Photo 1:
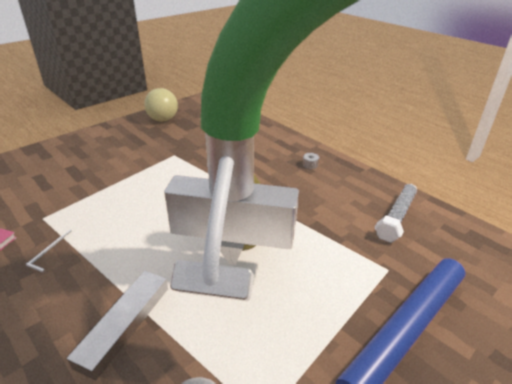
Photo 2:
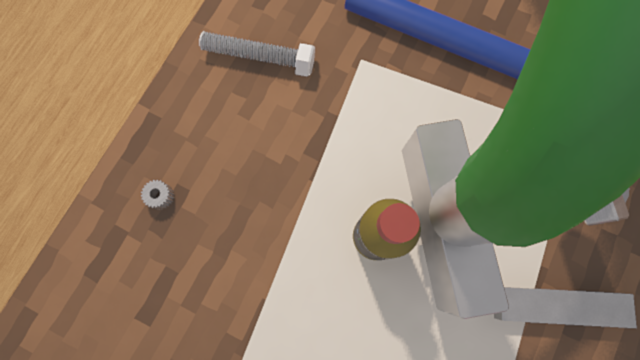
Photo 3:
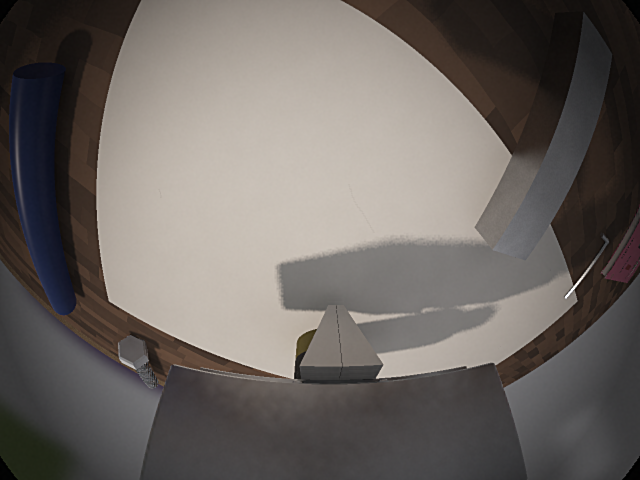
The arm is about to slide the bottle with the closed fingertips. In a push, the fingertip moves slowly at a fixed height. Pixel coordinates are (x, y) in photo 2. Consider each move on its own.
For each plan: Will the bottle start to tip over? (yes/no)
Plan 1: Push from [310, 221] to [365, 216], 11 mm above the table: no
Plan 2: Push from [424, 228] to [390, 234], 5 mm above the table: no
